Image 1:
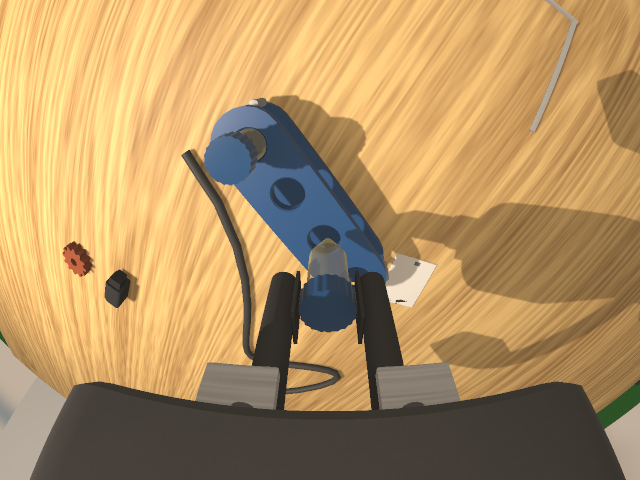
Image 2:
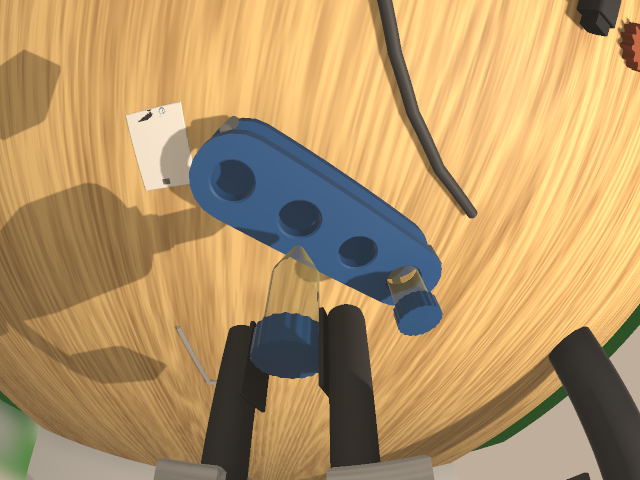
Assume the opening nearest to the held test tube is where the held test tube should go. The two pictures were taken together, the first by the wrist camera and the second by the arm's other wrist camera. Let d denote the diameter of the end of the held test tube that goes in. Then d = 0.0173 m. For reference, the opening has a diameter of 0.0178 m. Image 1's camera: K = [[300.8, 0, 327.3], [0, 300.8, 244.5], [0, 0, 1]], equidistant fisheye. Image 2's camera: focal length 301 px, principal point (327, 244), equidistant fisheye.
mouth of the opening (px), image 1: (324, 240)
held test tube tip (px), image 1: (327, 241)
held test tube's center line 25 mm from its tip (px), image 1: (327, 271)
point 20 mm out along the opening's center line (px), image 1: (320, 260)
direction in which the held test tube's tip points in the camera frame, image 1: [0.00, -0.52, 0.86]
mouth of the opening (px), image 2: (299, 220)
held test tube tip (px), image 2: (298, 249)
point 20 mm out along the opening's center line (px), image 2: (300, 248)
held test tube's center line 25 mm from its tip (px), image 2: (293, 295)
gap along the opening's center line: 11.8 mm
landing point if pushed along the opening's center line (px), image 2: (298, 233)
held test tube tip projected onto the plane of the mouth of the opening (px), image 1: (329, 230)

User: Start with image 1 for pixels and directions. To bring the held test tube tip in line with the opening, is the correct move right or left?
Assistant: left

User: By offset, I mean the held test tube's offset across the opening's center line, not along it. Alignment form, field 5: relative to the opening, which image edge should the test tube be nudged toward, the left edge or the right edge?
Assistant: Left edge

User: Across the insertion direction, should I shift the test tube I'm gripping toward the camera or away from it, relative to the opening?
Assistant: I should shift it away from the camera.

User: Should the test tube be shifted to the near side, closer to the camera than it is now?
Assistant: No

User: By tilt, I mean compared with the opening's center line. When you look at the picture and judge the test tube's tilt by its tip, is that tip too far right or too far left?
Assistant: The tip is too far left.

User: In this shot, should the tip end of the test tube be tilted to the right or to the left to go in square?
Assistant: It should be tilted to the right.
